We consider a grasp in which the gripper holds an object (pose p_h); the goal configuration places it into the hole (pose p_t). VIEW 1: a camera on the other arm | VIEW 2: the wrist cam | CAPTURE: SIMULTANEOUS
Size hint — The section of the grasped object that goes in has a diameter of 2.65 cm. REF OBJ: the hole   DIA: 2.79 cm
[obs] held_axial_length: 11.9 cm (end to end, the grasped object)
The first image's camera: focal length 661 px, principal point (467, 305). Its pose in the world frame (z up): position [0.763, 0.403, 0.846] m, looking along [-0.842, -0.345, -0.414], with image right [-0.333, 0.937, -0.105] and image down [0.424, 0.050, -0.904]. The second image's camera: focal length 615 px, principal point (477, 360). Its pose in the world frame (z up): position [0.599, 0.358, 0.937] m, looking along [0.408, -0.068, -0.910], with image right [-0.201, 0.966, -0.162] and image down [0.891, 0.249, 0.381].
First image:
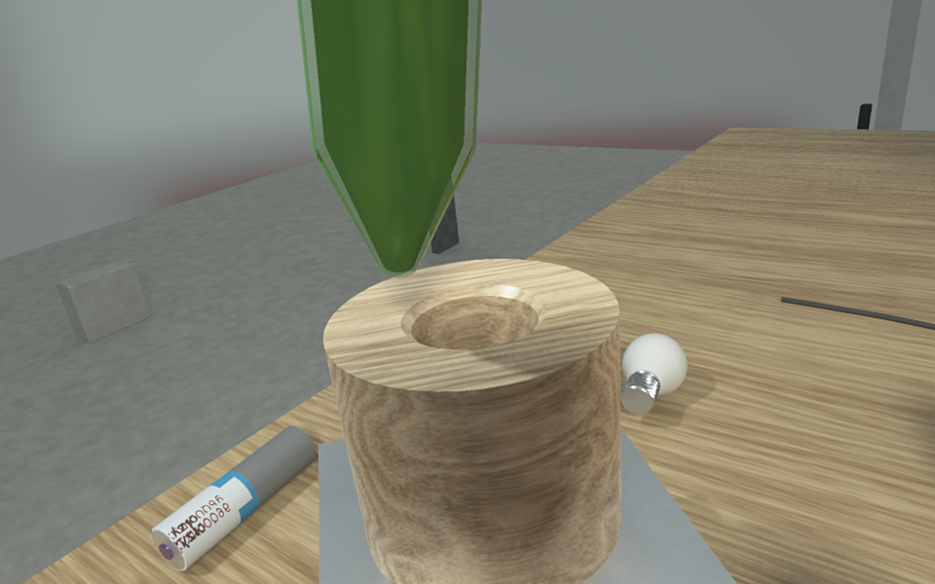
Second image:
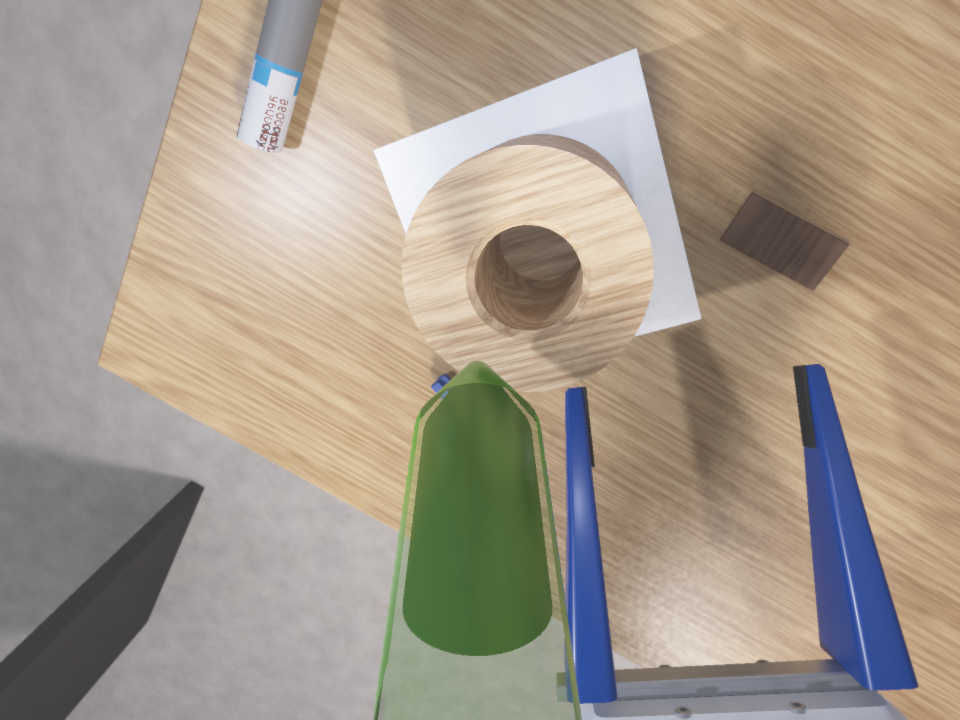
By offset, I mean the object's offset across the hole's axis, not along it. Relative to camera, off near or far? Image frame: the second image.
Far

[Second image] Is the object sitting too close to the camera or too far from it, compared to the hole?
Too far

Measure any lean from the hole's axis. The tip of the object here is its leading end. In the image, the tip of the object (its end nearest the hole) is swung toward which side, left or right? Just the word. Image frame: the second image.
left

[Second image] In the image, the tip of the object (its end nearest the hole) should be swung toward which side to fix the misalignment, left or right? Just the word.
right

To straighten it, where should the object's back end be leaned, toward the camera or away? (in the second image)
It should be leaned toward the camera.

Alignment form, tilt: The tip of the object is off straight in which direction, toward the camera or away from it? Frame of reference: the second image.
The tip is off straight by 6° toward the camera.

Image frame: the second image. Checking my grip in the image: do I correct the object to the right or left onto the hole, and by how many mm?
Right, 3.6 mm

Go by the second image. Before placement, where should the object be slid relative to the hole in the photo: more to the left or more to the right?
It should be slid more to the right.

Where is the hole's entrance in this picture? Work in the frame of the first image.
(473, 314)

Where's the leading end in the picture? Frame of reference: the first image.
(398, 267)

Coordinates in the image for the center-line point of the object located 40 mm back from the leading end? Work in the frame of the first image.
(391, 40)

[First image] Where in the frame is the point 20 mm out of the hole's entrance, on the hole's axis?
(463, 226)

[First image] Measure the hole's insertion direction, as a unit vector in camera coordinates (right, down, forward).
[0.10, 0.90, 0.41]

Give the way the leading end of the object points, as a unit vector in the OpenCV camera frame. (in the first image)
[-0.03, 0.82, 0.58]

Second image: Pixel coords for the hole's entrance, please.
(527, 281)

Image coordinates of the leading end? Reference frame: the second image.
(477, 372)

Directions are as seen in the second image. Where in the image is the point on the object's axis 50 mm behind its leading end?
(477, 532)

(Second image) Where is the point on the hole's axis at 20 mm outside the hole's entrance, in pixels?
(519, 305)

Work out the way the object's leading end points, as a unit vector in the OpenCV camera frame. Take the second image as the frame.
[0.00, -0.53, 0.85]

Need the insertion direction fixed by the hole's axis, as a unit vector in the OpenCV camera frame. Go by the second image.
[0.16, -0.38, 0.91]

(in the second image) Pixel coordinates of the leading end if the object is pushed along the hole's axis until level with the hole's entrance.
(488, 344)

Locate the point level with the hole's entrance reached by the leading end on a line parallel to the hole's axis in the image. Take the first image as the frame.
(412, 355)
